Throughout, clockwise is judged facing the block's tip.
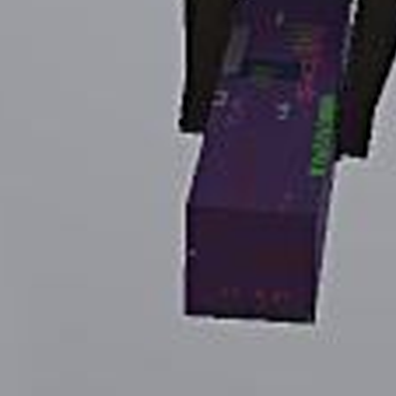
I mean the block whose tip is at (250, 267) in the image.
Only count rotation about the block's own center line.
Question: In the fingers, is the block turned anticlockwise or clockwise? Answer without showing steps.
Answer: anticlockwise
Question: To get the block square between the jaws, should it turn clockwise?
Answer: yes
